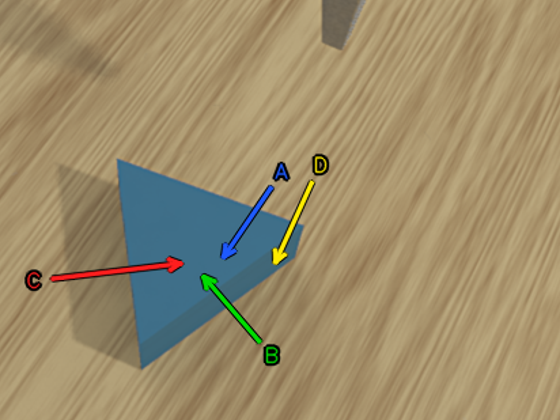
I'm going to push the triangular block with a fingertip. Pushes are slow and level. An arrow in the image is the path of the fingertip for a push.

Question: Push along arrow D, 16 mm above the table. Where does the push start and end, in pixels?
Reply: From [311, 182] to [275, 262]

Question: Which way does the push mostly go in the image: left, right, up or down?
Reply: down

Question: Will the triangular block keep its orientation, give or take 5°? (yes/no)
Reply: no
